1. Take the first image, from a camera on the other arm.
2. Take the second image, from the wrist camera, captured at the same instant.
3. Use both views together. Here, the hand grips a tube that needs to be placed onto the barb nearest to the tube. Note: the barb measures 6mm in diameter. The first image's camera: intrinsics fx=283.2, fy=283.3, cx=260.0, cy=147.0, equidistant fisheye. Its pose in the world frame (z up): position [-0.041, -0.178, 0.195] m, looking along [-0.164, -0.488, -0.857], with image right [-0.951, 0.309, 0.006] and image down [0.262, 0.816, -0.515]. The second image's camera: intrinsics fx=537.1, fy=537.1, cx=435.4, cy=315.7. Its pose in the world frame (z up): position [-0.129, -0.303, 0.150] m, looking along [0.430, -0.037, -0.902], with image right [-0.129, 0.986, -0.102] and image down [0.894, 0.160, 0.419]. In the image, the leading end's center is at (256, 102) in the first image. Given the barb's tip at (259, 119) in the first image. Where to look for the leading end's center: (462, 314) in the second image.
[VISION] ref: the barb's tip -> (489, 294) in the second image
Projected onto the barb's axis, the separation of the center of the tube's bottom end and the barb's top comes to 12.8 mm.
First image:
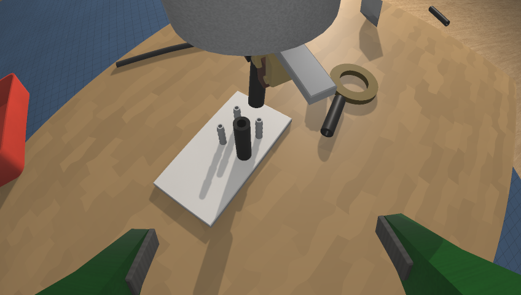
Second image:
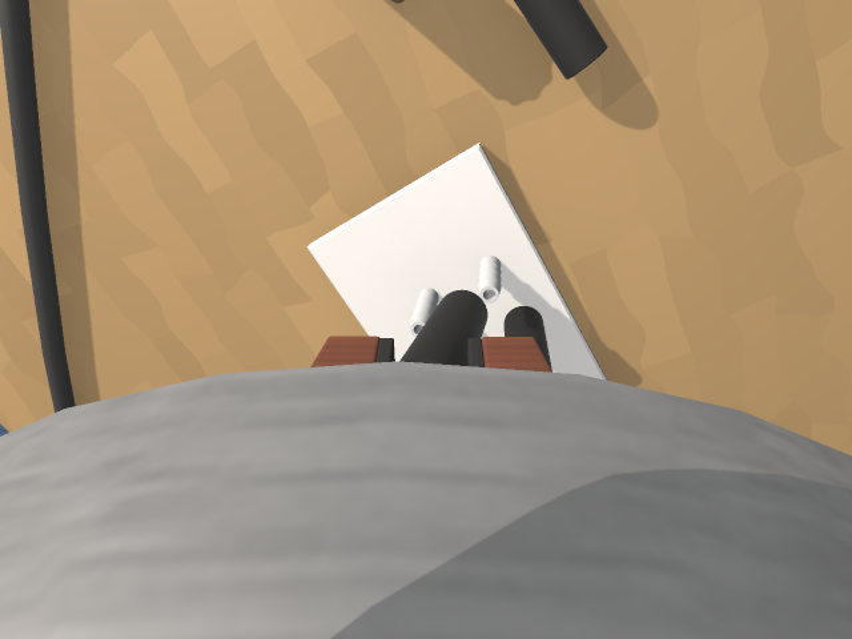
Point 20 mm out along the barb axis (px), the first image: (259, 102)
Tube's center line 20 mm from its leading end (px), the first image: (257, 80)
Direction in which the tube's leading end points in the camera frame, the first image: [-0.07, 0.63, 0.77]
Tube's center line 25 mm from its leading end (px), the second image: (441, 354)
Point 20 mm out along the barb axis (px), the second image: (488, 330)
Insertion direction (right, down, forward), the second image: [0.10, -0.42, 0.90]
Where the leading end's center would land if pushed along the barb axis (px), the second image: (465, 292)
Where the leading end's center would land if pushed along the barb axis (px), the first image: (256, 113)
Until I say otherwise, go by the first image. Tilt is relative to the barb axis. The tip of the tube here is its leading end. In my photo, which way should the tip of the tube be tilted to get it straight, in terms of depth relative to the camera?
Away from the camera
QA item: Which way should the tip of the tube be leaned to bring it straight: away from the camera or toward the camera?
The tip should be leaned 8.0° away from the camera.
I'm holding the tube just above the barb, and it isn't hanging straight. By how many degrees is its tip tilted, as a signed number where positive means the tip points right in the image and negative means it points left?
-3.9°
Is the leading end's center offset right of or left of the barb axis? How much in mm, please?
Left, 2.1 mm
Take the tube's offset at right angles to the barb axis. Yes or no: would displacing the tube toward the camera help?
Yes
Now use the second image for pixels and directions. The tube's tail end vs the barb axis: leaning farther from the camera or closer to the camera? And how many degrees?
Closer, 6.7°
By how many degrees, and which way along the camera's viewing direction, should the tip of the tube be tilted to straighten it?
6.7° toward the camera
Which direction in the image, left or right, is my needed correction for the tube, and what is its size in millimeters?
Right, 5.9 mm
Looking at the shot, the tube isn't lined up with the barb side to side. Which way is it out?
Left
